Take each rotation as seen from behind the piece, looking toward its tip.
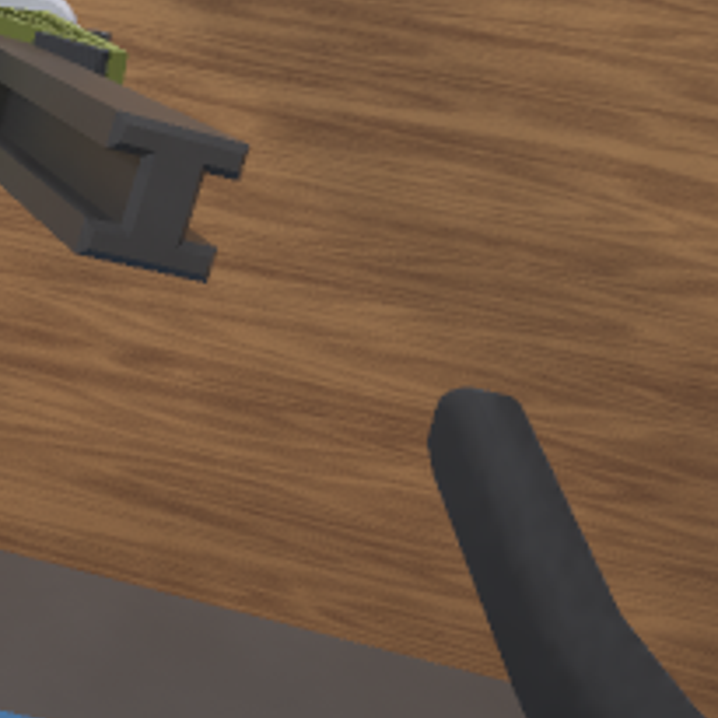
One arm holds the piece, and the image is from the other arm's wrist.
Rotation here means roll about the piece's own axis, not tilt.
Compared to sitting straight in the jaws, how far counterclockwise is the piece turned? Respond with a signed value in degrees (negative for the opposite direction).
8

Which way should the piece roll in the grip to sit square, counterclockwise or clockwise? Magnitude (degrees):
8 degrees clockwise
